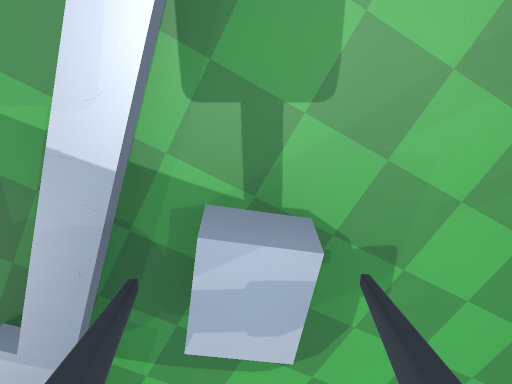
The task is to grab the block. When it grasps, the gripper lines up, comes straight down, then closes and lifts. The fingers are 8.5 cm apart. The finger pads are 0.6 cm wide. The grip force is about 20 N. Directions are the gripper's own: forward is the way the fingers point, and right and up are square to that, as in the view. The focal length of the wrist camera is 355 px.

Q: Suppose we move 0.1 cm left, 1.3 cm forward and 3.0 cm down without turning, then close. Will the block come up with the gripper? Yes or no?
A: Yes
